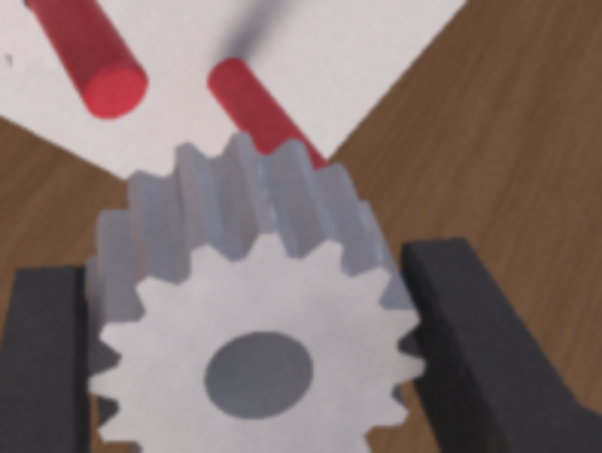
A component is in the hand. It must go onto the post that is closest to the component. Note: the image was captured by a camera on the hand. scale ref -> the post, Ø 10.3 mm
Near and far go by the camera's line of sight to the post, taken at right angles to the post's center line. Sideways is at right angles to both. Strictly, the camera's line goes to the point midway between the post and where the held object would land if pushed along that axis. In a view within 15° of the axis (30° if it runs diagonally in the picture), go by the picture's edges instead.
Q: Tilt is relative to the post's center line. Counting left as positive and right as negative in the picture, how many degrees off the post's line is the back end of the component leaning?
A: 14°
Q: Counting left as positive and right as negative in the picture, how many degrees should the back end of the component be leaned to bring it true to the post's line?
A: -14°
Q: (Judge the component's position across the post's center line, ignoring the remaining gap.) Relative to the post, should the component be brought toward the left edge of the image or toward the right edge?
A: It should be brought toward the left edge.
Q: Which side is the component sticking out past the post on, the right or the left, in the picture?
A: right
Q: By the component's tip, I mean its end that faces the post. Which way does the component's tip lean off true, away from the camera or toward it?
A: Away
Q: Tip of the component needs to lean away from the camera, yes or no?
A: No
